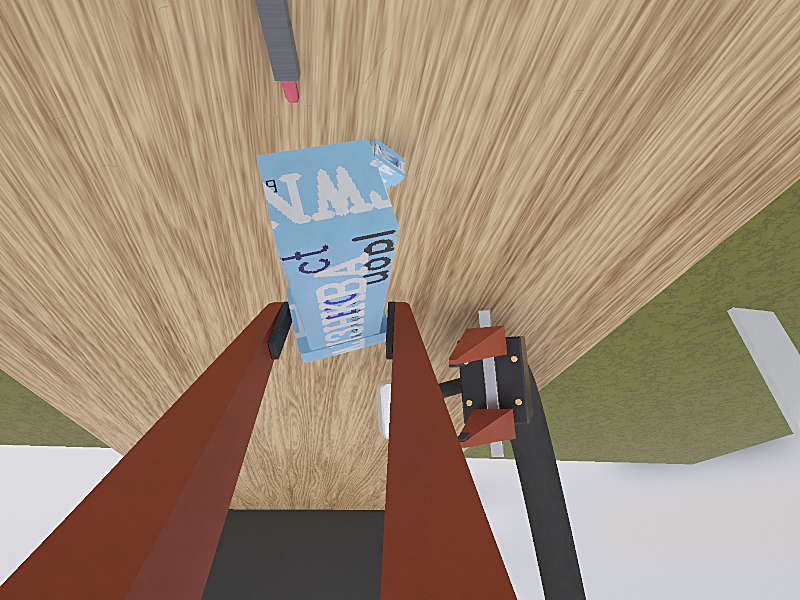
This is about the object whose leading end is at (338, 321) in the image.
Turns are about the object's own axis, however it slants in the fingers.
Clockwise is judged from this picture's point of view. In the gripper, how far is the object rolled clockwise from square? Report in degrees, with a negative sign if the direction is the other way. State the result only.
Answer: -17
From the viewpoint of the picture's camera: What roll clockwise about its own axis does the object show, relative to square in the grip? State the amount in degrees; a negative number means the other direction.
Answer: -17
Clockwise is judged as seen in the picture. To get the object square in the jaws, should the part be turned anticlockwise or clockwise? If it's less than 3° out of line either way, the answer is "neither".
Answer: clockwise
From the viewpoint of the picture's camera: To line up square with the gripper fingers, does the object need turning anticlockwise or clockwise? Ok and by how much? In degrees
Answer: clockwise, 17°
